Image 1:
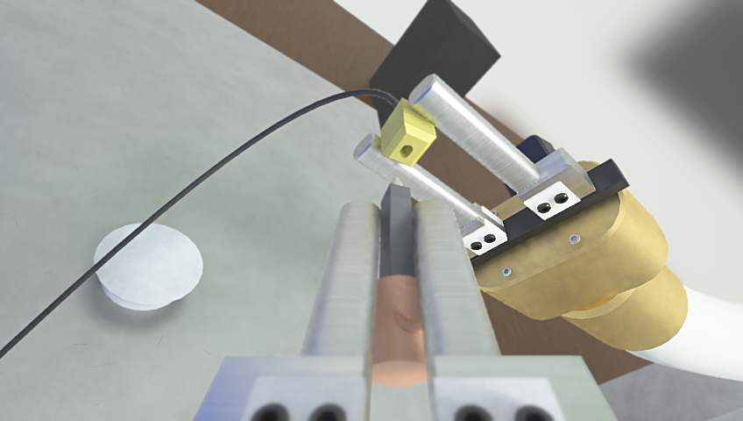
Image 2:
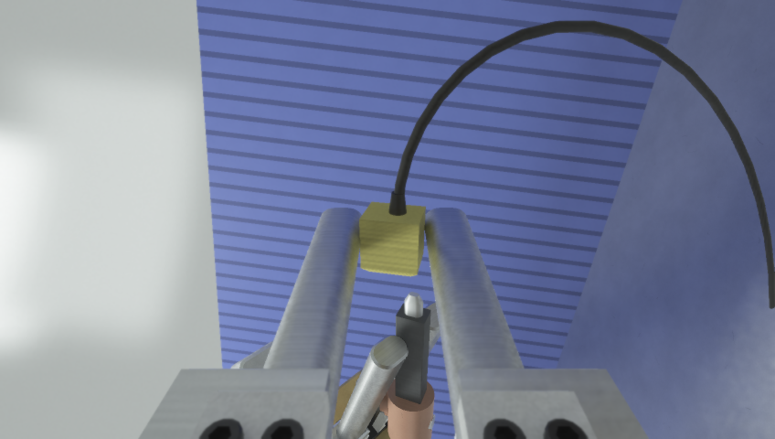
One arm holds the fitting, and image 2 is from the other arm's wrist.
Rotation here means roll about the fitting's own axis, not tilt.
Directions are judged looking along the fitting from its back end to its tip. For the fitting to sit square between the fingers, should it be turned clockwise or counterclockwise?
counterclockwise
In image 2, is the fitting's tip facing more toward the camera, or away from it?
toward
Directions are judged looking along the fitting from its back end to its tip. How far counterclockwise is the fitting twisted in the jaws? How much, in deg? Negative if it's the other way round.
-20.9
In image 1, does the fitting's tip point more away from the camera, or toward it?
away
